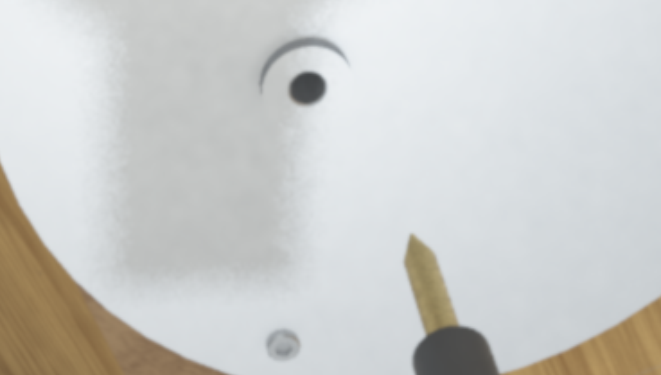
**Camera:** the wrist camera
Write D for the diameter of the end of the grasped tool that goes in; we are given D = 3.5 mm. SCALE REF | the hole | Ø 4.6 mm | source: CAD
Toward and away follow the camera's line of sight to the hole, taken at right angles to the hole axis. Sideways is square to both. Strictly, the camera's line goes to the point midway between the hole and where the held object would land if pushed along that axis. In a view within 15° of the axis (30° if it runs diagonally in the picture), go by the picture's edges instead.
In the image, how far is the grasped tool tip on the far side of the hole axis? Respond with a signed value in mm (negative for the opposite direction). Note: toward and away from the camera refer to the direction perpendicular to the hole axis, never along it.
-0.8
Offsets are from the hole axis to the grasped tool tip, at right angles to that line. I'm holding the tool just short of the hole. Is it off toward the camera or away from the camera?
It's off toward the camera.
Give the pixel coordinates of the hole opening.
(307,88)
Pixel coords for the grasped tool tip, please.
(411,235)
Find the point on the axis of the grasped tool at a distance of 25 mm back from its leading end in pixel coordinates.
(454,367)
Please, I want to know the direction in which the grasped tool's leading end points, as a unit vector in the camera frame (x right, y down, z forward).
[0.03, -0.59, 0.80]
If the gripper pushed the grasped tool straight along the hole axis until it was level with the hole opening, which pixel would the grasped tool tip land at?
(357,67)
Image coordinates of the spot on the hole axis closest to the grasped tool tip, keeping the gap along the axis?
(352,258)
